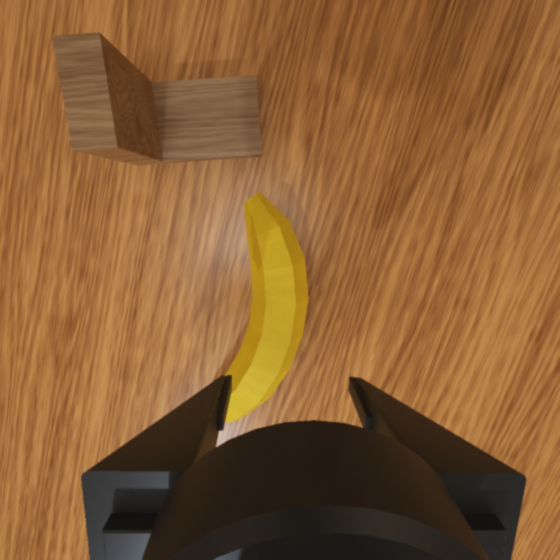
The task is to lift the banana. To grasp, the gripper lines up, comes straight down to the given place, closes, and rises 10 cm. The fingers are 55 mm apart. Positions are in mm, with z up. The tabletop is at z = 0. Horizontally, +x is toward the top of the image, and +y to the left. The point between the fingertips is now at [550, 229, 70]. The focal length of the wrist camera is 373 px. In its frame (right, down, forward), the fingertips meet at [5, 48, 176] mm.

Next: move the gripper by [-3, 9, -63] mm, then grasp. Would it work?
Yes.

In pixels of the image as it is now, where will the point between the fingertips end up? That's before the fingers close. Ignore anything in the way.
[272, 339]

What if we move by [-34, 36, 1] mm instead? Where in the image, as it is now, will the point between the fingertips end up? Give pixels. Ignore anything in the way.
[217, 448]

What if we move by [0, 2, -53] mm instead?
[283, 340]

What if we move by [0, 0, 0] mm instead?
[291, 382]

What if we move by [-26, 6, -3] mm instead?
[278, 427]
